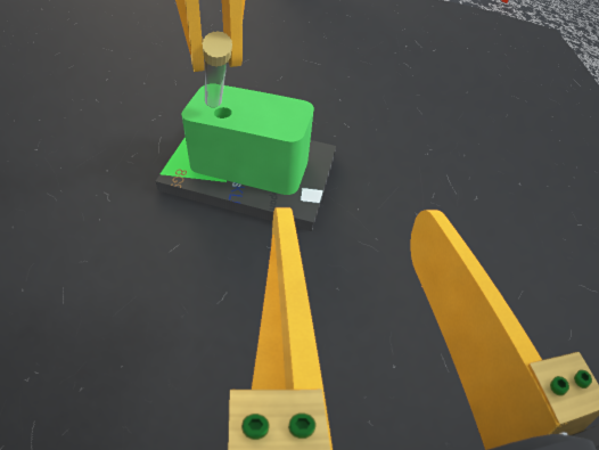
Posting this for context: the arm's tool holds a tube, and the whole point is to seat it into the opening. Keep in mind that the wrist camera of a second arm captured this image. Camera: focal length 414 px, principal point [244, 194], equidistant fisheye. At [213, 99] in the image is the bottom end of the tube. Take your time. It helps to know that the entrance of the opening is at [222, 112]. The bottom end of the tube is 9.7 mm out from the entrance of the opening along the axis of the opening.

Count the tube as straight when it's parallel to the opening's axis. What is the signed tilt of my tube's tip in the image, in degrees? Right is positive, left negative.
-3°
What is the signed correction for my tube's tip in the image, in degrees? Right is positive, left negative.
3°
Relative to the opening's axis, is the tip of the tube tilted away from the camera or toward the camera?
Away
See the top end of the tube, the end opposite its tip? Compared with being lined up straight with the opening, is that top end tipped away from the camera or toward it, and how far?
Toward the camera, 35 degrees.
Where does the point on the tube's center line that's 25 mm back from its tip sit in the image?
[214, 84]
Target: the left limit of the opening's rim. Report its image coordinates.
[213, 113]
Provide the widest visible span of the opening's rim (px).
18
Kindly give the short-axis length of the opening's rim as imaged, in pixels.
11
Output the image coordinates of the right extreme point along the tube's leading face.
[221, 99]
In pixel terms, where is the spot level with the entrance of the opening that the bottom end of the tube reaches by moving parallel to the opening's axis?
[214, 112]
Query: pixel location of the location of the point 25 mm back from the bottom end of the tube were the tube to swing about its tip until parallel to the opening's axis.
[210, 63]
